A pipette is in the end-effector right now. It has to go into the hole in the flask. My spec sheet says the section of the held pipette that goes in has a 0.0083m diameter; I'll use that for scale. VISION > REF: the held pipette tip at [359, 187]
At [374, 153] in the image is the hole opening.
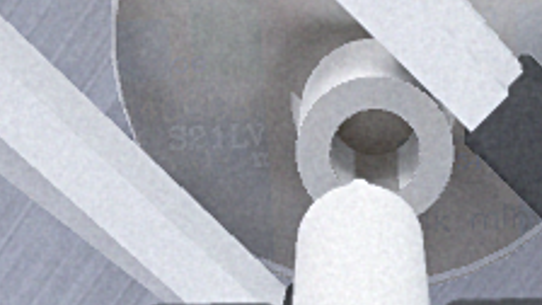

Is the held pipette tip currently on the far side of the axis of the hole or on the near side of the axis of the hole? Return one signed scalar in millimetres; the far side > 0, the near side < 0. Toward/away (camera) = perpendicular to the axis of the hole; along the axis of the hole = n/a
-3.4

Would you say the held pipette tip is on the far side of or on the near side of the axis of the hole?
near side

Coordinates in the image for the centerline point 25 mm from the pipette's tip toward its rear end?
[360, 281]

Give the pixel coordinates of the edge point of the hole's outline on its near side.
[374, 108]

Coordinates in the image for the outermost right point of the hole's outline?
[420, 153]

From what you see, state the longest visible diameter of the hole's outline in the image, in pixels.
91 px

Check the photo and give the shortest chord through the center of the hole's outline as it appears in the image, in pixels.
88 px

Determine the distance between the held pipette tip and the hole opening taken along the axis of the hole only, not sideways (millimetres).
22.8 mm

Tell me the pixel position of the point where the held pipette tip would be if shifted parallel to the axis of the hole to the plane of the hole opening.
[359, 120]

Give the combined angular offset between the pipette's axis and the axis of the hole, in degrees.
0°
